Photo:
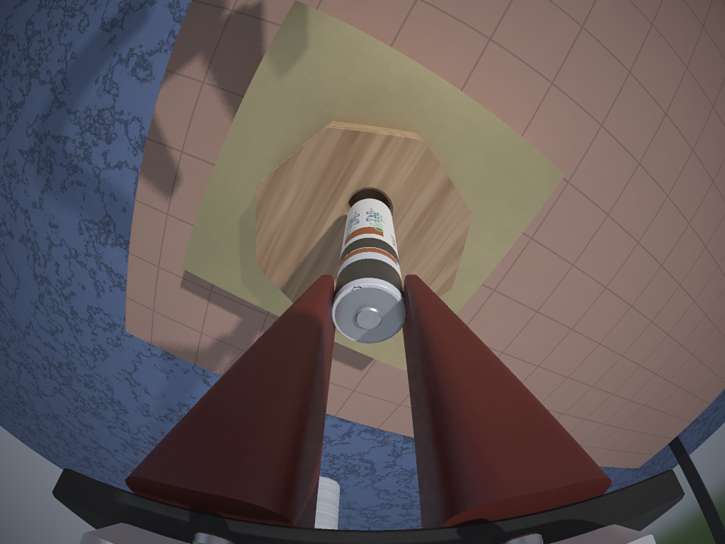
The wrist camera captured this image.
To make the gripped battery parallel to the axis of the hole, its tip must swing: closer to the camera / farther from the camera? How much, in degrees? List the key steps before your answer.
If it were straight, the gripped battery would be seen about 21° from end-on
It's seen about 21° from end-on
Its back end leans 21 - 21 = 0°
Final answer: 0°
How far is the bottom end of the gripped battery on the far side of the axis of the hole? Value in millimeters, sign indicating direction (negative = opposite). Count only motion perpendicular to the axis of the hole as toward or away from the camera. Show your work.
Tip at [369, 219], hole at [368, 210]
Gap along the axis ≈ 10.8 mm
Pushed straight in, it lands at [369, 210]
Its miss has a component of 0.0 px farther from the camera
Scale that way ≈ 2.15 px/mm
Offset = 0.0 / 2.15 = 0.0 mm
Final answer: 0.0
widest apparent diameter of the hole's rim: 44 px
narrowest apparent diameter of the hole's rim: 41 px
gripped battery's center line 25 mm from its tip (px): [369, 245]
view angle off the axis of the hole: 20°
